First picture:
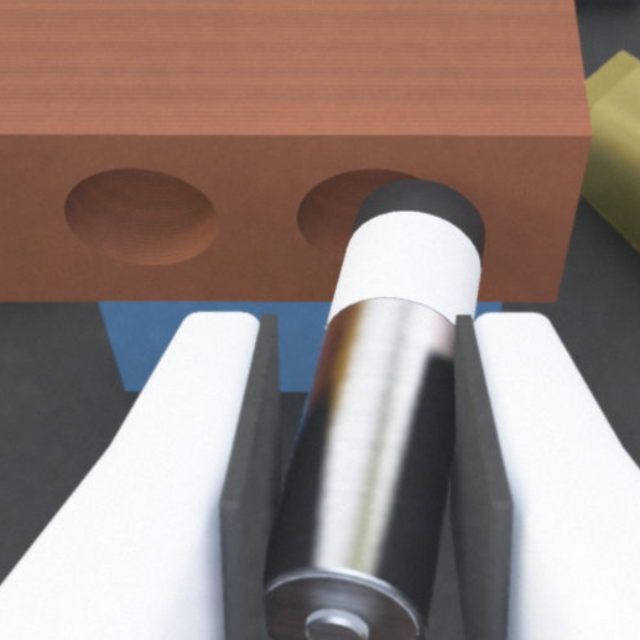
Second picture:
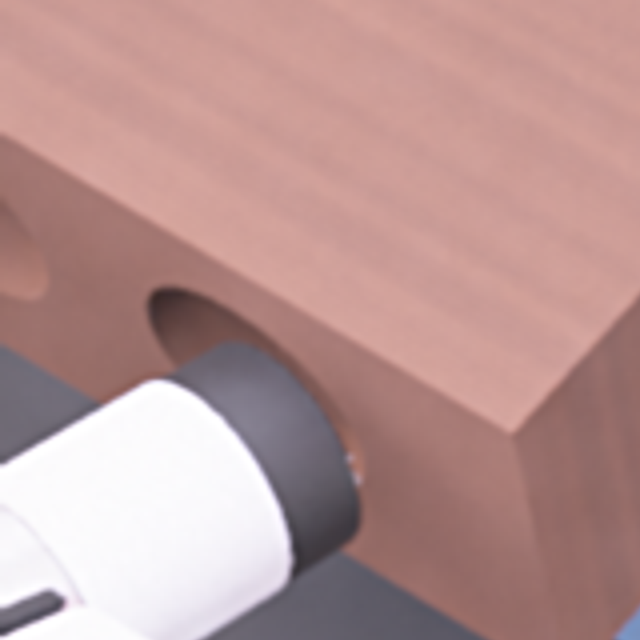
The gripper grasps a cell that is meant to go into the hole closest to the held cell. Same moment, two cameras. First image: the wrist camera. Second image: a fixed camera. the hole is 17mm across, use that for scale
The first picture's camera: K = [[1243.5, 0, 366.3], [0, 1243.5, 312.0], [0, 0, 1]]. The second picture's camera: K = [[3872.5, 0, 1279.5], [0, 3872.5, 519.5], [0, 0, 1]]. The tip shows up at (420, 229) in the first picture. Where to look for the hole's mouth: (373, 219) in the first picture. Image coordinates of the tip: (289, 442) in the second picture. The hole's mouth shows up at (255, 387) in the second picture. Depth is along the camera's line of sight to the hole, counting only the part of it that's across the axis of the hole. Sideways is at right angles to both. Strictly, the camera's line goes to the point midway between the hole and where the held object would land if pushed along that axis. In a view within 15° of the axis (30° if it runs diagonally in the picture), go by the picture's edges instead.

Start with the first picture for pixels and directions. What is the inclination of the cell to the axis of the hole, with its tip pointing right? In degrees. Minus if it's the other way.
9
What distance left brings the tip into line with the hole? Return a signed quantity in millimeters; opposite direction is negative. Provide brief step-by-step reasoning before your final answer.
Tip at (420, 229), hole at (373, 219)
Gap along the axis ≈ 2.5 mm
Pushed straight in, it lands at (419, 212)
Its miss has a component of 46.5 px right
Scale that way ≈ 9.06 px/mm
Offset = 46.5 / 9.06 = 5.1 mm
Answer: 5.1
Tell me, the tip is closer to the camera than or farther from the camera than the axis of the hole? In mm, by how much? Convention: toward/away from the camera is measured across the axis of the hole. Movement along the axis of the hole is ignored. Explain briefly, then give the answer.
The first picture: tip at (420, 229), hole at (373, 219)
The second picture: tip at (289, 442), hole at (255, 387)
Let g be the gap along the axis, d the offset away from the first picture's camera, and s the offset to the right in the first picture
s ≈ 5.1 mm
In the first picture it looks 1.1 mm out along the axis: 0.78 g + 0.63 d - 0.02 s = 1.1
In the second picture it looks 3.7 mm across the axis (right is positive): 0.54 d + 0.84 s = 3.7
Solving: g = 2.4 mm, d = -1.1 mm
Answer: 1.1 mm closer
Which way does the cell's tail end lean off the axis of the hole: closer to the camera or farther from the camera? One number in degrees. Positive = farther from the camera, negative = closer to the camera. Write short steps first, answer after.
If it were straight, the cell would be seen about 51° from end-on
It's seen about 40° from end-on
Its tail end leans 51 - 40 = 11° closer to the camera, so its tip points farther from the camera
Answer: -11
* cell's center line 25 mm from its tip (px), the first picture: (385, 396)
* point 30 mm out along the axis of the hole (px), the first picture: (374, 460)
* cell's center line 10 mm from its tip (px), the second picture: (154, 523)
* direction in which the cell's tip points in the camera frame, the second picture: [0.65, -0.49, 0.58]
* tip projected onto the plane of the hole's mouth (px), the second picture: (315, 414)
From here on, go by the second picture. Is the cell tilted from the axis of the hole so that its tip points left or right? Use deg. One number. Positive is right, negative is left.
14
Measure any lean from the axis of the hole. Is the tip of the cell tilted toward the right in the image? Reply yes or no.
yes
